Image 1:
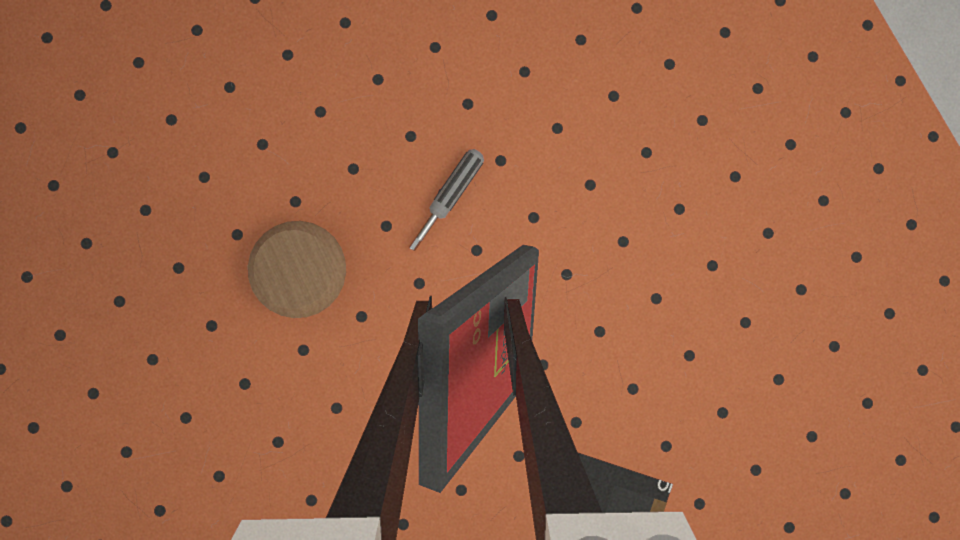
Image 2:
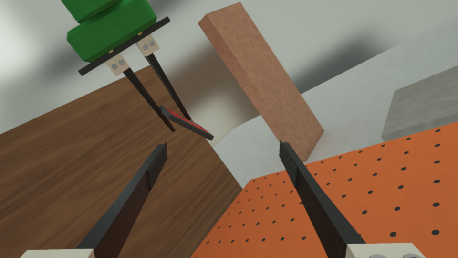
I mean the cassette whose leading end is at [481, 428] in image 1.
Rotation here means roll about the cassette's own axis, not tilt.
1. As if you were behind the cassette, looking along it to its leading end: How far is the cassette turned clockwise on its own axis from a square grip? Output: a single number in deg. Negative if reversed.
27
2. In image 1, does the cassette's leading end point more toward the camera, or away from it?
Away
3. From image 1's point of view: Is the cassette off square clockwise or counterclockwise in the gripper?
Clockwise
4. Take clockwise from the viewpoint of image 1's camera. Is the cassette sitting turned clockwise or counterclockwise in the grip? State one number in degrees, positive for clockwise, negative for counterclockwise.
27
